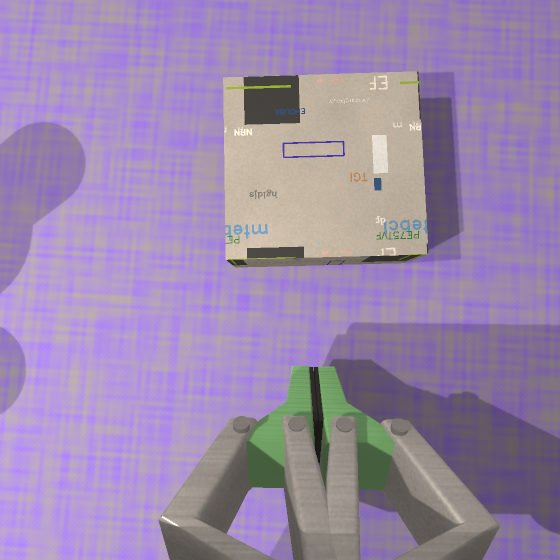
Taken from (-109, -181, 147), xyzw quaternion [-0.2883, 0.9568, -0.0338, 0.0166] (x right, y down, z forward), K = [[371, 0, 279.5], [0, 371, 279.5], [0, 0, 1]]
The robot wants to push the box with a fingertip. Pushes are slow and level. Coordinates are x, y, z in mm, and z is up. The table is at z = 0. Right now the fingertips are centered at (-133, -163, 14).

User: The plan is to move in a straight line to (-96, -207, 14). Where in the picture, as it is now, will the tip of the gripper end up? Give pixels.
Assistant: (293, 229)

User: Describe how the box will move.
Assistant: It slides, and turns clockwise by about 5° (seen from above).
